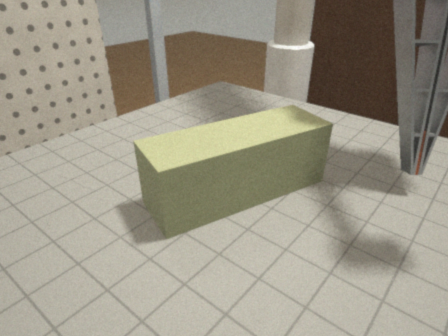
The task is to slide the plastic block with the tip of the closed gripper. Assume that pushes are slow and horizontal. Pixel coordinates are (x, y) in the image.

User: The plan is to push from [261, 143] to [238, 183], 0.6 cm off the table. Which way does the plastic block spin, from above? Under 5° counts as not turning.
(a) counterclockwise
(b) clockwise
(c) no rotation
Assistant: b
